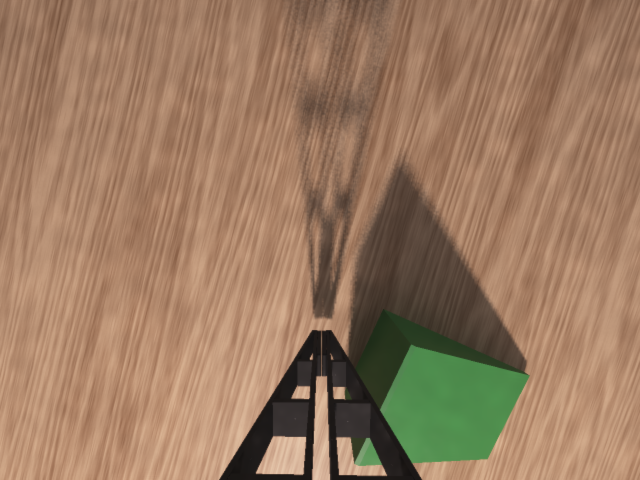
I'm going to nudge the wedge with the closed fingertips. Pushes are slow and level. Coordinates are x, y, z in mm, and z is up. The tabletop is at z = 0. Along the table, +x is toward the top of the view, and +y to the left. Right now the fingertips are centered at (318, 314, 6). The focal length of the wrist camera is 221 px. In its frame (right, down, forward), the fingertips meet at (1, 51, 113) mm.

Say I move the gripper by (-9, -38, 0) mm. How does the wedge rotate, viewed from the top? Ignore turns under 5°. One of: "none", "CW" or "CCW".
CW

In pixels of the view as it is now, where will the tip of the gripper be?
(396, 356)

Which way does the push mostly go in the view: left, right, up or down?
right

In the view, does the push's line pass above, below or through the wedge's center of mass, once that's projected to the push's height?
Above it
